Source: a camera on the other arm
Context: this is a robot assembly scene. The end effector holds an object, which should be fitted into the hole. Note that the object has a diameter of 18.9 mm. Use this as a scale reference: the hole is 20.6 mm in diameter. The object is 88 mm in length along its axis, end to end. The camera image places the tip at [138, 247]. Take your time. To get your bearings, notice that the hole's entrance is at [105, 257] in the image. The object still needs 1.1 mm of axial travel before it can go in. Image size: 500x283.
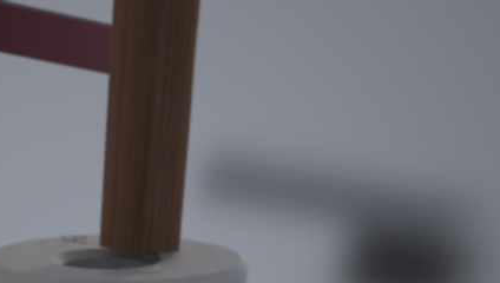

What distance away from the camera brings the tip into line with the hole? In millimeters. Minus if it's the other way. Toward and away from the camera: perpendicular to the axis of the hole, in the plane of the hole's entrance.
-7.3
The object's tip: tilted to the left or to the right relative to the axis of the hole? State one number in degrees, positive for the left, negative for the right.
3
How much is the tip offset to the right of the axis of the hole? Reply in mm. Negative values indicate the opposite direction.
7.5
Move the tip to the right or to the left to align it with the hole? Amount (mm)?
Left, 7.5 mm
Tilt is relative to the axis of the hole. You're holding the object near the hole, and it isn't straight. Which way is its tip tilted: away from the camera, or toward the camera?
toward
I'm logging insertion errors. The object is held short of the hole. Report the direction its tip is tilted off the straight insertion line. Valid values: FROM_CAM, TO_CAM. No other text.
TO_CAM
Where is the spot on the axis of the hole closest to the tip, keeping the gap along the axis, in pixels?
[106, 253]
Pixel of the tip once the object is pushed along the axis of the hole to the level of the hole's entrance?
[138, 252]
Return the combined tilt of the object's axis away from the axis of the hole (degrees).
6 degrees
